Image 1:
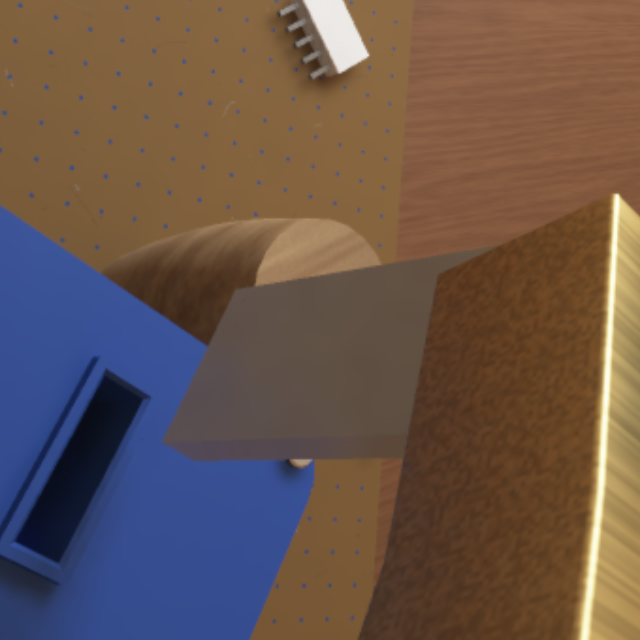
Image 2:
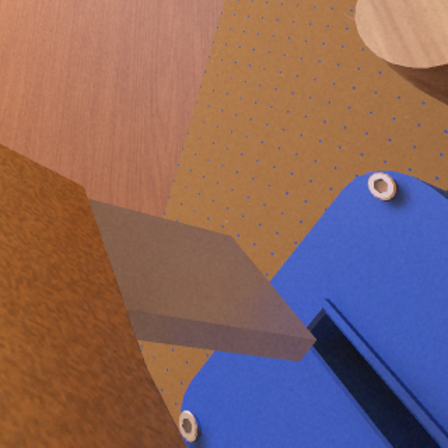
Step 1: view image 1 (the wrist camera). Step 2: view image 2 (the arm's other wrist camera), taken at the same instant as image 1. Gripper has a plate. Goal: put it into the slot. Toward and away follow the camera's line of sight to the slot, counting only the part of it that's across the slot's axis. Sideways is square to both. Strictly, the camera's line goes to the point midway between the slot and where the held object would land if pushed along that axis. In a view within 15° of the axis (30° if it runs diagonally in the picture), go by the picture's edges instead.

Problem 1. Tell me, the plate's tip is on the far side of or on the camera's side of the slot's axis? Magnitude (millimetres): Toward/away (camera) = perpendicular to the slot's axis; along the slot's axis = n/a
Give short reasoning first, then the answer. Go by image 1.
Image 1: tip at [214, 373], slot at [84, 467]
Image 2: tip at [263, 293], slot at [365, 388]
Let g be the gap along the axis, d the offset away from image 1's camera, and s the offset downward in image 1
s ≈ -10.9 mm
In image 1 it looks 14.2 mm out along the axis: 0.48 g + 0.87 d + 0.06 s = 14.2
In image 2 it looks 13.2 mm out along the axis: 0.47 g - 0.31 d - 0.83 s = 13.2
Solving: g = 14.7 mm, d = 8.9 mm
=> far side, 8.9 mm
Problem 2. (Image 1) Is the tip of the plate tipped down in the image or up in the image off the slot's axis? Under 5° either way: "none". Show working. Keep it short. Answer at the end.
Tip at [214, 373]
30 mm back along its center line: [373, 358]
If it were straight, that would be at [376, 360]
The difference has a component of 2.3 px up in the image
At about 9.29 px/mm, that's 2.3 / 9.29 = 0.2 mm
Its rear end leans asin(0.2 / 30) = 0° that way
=> none
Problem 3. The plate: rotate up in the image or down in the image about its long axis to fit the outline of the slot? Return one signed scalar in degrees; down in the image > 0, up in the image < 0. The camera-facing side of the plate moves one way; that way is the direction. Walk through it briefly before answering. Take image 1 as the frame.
Across its tip, its midline runs from [177, 451] to [249, 299]
Matched to the slot, that would run from [176, 451] to [250, 300]
So it's rolled about 1° down in the image
=> -1
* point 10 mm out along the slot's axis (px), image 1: [127, 467]
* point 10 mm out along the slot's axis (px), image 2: [332, 383]
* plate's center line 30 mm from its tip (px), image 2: [146, 269]
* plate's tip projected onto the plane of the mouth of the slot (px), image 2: [310, 304]
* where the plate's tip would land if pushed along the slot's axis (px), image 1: [149, 378]
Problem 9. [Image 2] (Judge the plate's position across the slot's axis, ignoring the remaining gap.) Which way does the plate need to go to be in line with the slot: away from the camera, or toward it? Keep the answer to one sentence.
It needs to go toward the camera.
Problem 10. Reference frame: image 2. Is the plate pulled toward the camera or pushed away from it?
pushed
